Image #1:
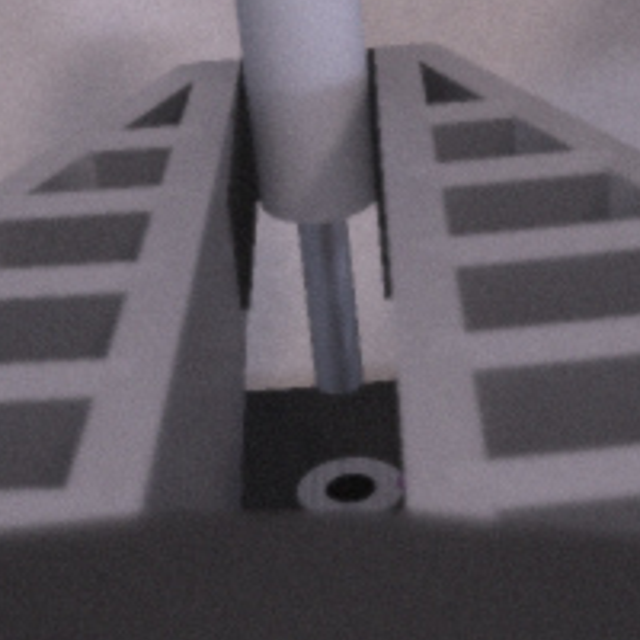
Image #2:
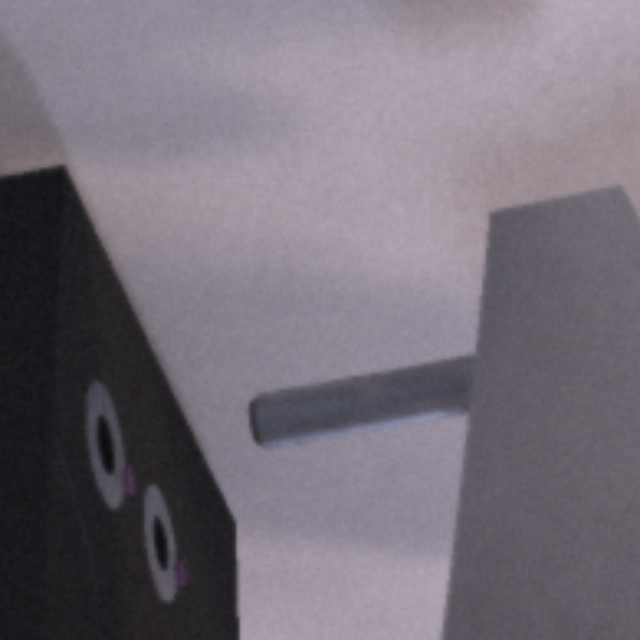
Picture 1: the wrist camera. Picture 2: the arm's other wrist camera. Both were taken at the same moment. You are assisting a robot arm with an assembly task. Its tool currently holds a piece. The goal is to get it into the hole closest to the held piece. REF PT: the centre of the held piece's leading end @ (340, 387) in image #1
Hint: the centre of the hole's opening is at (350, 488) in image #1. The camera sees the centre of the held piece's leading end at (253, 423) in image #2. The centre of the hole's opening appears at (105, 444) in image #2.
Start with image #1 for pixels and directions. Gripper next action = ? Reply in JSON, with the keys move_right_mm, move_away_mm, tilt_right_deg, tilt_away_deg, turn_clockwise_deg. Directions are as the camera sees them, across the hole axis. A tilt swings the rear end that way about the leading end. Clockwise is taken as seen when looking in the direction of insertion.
{"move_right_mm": 0.0, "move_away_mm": 0.2, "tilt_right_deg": 0, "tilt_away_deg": 0, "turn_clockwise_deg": 0}
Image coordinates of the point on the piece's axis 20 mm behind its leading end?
(316, 173)
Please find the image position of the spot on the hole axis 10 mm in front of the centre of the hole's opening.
(341, 393)
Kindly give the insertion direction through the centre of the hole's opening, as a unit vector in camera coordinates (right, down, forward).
[0.10, 0.96, 0.27]
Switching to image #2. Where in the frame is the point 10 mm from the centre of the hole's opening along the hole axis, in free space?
(243, 423)
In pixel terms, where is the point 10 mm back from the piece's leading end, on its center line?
(394, 398)
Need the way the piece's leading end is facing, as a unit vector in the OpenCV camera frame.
[-0.96, 0.21, 0.18]
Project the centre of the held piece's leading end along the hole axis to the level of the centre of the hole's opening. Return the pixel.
(105, 447)
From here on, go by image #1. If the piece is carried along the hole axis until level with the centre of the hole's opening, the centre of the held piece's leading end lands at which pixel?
(350, 489)
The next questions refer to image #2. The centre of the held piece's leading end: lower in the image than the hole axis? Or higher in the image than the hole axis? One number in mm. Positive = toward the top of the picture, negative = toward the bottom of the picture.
-0.1
